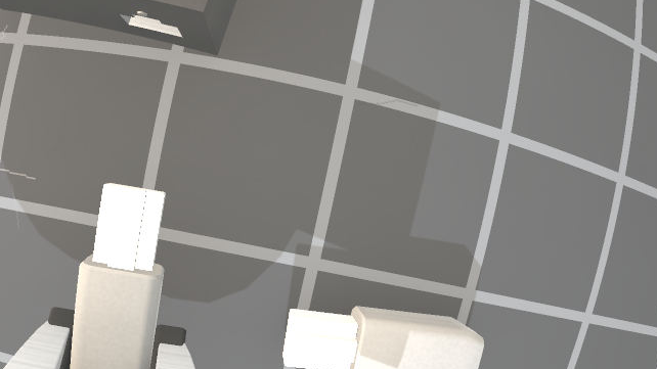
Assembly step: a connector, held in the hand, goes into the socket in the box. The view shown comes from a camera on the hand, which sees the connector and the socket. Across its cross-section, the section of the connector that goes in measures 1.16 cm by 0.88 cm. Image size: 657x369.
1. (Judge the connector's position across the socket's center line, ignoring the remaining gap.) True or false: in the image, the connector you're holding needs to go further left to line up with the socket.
True
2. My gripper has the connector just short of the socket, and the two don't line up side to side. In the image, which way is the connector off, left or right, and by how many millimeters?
Right, 7 mm
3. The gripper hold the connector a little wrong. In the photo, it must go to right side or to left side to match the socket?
Left side
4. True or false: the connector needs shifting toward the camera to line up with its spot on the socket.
False
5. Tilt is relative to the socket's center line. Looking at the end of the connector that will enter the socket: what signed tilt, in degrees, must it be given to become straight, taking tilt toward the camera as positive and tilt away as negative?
3°
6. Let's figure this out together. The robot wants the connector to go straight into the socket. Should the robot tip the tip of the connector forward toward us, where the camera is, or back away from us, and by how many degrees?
Forward toward us, 3 degrees.
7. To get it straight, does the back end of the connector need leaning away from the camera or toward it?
Away from the camera
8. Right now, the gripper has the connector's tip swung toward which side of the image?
Left
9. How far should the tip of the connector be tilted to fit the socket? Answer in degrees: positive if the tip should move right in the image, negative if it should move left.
+5°
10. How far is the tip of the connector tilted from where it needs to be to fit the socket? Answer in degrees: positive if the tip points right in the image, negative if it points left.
-5°
